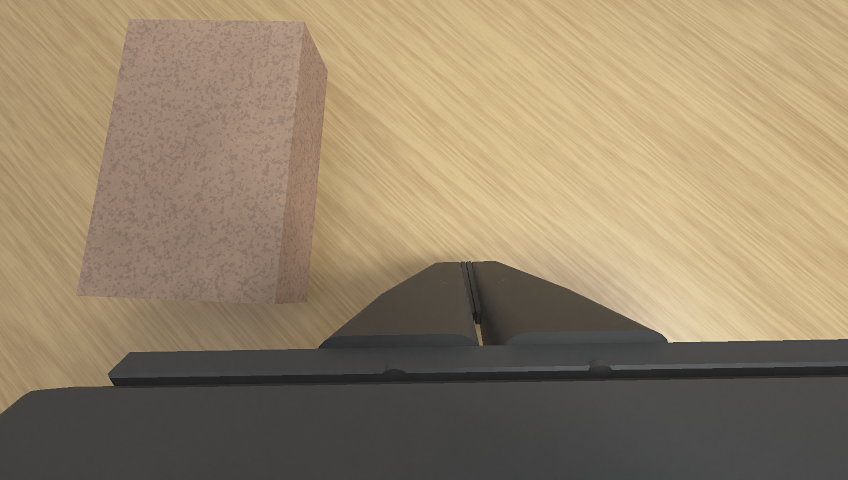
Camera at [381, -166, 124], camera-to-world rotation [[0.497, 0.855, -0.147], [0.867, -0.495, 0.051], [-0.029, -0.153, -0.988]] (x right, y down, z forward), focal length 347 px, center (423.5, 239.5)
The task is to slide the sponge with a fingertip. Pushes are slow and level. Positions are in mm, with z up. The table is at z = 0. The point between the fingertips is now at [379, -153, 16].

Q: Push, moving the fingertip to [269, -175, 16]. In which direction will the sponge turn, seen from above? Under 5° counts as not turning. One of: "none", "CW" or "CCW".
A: CCW

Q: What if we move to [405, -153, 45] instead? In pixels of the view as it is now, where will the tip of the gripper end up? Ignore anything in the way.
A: [540, 361]
